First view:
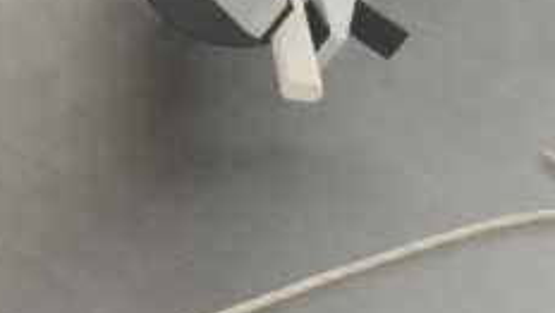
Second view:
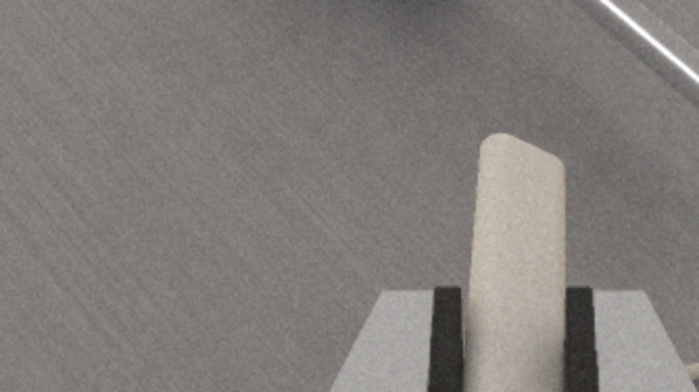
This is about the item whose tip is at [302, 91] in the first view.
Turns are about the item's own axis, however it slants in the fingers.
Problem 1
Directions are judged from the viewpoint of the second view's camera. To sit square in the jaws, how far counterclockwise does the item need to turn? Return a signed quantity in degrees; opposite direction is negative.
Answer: 29.1
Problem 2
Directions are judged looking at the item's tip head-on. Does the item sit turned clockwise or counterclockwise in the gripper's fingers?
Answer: Counterclockwise
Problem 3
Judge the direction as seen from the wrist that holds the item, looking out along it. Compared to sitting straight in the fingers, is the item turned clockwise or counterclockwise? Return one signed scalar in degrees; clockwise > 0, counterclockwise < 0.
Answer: 29.1
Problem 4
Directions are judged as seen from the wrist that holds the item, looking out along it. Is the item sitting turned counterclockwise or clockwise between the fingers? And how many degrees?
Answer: 29.1 degrees clockwise
